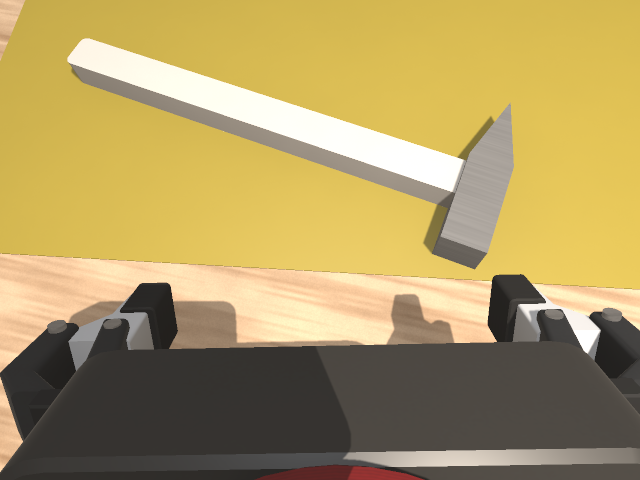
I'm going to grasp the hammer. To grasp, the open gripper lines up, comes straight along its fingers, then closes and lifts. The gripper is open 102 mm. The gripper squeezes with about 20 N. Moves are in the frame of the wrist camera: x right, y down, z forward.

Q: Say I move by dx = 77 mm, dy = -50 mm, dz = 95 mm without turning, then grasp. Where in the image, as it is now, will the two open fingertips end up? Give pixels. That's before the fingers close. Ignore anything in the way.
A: (377, 186) and (576, 180)

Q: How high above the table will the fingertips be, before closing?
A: 19 mm

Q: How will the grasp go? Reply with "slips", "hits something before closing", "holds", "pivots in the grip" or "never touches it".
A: pivots in the grip
